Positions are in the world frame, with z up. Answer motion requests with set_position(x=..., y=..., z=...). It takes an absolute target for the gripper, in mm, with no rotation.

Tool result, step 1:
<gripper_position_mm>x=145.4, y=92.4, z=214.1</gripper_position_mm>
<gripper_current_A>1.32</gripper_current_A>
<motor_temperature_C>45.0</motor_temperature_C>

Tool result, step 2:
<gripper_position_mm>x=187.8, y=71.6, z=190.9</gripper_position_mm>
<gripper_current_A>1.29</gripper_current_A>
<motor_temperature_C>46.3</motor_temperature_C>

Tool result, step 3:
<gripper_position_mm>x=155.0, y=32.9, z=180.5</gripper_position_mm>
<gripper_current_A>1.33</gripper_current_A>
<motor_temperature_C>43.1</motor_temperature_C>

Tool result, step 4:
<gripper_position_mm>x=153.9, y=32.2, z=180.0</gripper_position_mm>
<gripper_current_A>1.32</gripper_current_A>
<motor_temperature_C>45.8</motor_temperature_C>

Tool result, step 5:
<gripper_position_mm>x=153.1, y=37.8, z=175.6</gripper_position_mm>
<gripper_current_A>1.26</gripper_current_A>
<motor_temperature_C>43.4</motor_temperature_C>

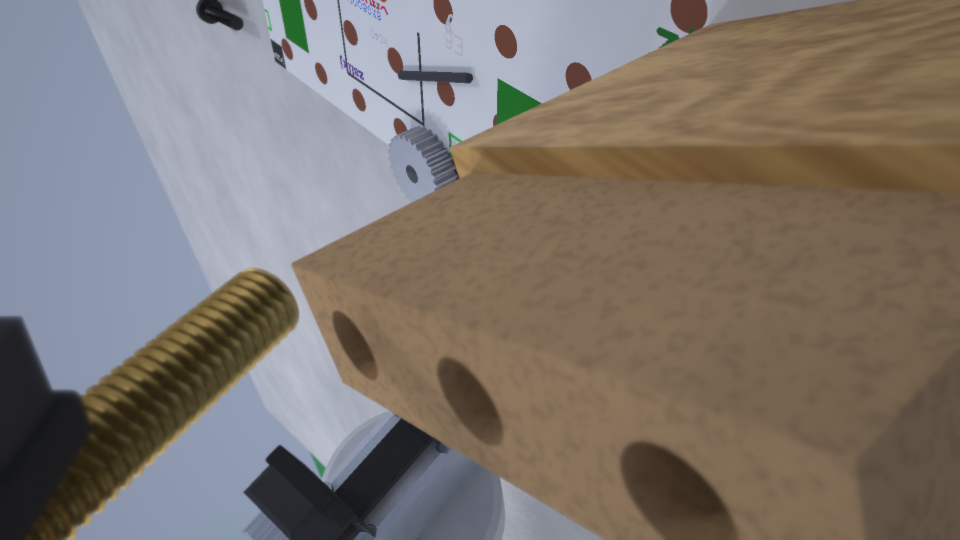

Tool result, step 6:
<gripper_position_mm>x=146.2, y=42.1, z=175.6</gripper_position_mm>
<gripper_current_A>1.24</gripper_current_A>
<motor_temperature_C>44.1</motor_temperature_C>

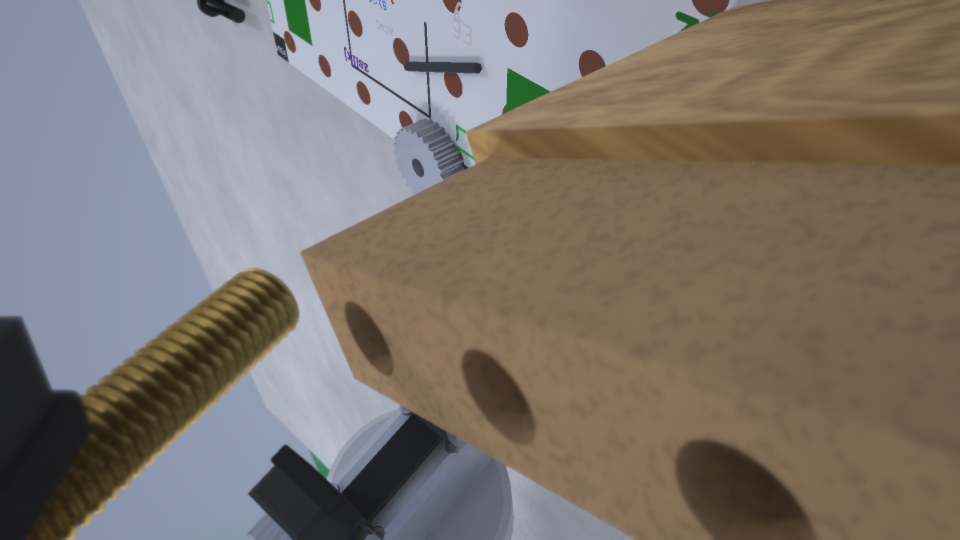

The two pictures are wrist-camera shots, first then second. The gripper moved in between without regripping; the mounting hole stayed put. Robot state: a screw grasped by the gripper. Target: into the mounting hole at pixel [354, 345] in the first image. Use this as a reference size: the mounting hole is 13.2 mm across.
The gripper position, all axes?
x=146.2, y=42.1, z=175.6

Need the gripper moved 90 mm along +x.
set_position(x=236.2, y=42.1, z=175.6)
